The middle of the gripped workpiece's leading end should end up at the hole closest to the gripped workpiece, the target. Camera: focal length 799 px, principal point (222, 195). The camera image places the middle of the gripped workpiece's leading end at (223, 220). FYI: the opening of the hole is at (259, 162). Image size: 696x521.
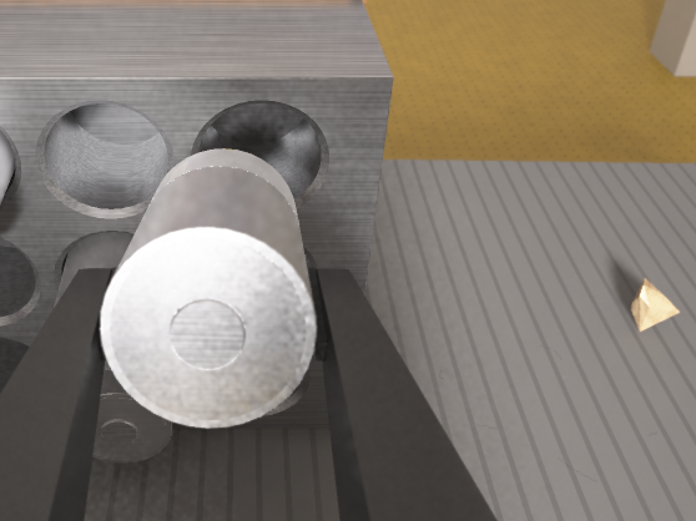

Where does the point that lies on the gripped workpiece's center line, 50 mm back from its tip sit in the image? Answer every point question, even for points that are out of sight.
(211, 304)
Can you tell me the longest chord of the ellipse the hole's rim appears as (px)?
124 px
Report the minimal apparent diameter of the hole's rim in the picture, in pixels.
105 px
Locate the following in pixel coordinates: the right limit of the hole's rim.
(322, 159)
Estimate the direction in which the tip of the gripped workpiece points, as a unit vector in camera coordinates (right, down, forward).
[0.04, -0.25, 0.97]
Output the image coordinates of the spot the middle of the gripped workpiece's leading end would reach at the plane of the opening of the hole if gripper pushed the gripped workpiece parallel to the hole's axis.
(223, 127)
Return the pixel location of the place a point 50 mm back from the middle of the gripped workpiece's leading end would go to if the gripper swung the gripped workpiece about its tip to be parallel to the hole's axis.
(224, 388)
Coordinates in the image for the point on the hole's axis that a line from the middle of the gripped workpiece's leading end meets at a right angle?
(267, 258)
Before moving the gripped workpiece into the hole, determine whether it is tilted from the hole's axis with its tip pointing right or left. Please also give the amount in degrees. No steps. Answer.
right, 1.5°
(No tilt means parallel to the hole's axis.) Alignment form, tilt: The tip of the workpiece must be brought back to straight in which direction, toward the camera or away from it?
The tip must be brought back 19.7° toward the camera.
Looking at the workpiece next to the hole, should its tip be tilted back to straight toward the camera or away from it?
Its tip should be tilted back toward the camera.
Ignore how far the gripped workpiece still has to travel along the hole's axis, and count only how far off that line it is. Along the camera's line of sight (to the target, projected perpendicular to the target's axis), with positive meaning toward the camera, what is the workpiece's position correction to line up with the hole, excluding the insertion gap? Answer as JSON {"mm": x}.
{"mm": -11.5}
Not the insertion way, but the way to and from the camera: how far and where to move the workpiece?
11.5 mm farther from the camera
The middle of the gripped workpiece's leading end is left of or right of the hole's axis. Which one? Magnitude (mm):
left, 9.6 mm
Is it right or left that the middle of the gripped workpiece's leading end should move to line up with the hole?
right
